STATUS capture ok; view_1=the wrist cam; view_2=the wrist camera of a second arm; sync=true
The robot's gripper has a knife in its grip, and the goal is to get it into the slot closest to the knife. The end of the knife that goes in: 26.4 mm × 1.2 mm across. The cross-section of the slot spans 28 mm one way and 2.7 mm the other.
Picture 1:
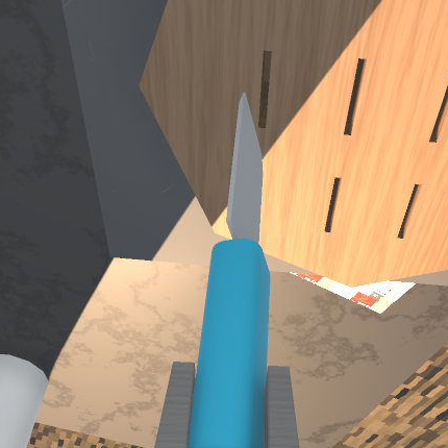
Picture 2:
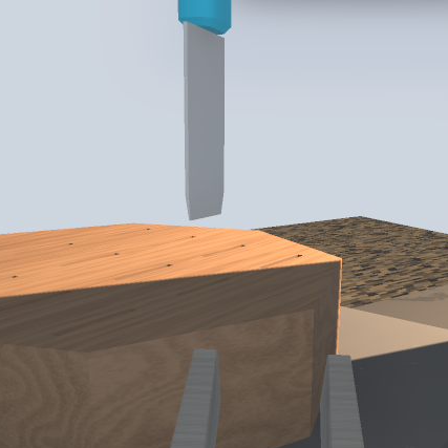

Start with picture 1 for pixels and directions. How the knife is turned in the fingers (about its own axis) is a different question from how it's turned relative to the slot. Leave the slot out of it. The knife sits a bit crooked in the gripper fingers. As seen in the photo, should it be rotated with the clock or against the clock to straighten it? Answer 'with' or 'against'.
with
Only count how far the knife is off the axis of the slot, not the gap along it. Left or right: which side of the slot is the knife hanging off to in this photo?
left
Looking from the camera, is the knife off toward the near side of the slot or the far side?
Near side
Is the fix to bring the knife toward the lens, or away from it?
Away from the lens, 1.6 mm.
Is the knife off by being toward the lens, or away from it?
Toward the lens, 1.6 mm.
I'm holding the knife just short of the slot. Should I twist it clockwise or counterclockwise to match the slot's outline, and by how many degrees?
Clockwise, 16 degrees.
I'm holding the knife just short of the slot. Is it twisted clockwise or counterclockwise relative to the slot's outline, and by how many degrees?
Counterclockwise, 16 degrees.
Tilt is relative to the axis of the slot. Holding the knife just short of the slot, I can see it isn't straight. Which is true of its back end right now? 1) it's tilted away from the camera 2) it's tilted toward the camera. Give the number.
1
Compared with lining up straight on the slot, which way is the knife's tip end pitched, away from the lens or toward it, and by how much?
Toward the lens, 3°
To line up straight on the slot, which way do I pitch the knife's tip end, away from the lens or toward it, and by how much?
Away from the lens, 3°
